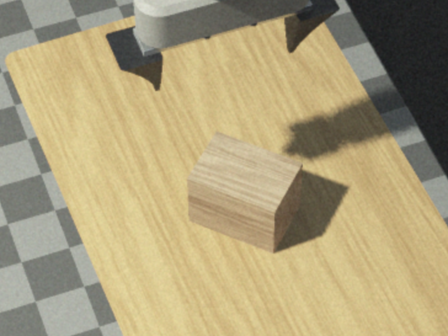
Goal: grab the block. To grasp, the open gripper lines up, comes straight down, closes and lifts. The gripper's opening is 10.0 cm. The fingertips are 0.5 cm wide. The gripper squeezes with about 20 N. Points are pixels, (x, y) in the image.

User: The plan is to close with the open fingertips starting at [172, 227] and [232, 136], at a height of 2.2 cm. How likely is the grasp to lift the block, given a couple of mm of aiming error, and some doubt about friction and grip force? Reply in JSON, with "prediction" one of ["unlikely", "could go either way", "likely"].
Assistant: {"prediction": "likely"}
